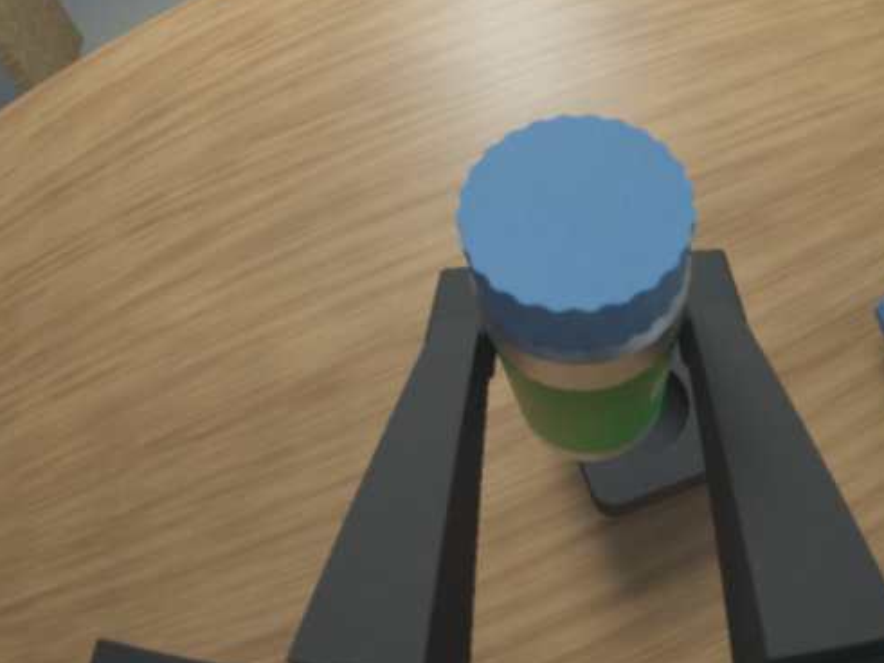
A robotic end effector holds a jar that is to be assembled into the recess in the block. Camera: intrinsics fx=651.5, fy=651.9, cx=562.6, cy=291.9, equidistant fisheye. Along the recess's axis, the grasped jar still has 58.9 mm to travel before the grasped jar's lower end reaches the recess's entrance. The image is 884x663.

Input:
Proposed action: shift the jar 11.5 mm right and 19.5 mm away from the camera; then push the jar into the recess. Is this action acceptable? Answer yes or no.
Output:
No. Swing the jar's top 3 deg away from the camera, pivoting on its leading end. Then make that move, and push it straight in.
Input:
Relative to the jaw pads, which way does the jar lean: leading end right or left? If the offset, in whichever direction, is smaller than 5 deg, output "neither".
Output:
neither
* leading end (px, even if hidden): (590, 395)
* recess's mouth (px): (636, 405)
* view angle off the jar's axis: 19 deg
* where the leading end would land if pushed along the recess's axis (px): (598, 466)
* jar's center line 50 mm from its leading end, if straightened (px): (577, 270)
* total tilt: 3 deg
